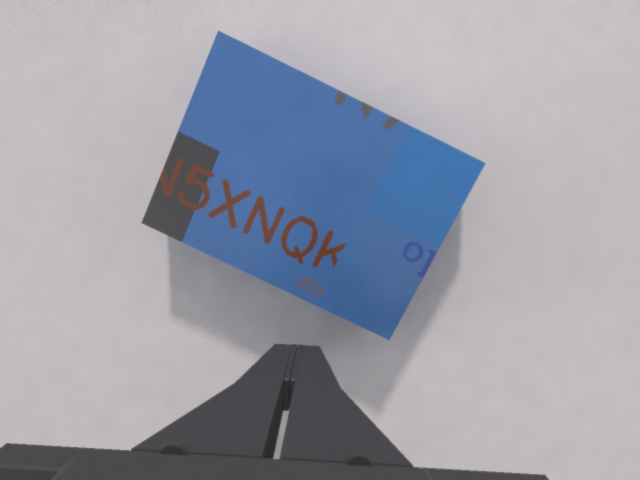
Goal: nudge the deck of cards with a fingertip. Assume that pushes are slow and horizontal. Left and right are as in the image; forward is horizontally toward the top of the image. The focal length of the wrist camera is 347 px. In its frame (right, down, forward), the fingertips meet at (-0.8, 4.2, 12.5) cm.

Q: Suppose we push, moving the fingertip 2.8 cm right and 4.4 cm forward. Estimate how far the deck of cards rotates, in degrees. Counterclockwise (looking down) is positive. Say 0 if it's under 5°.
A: 32
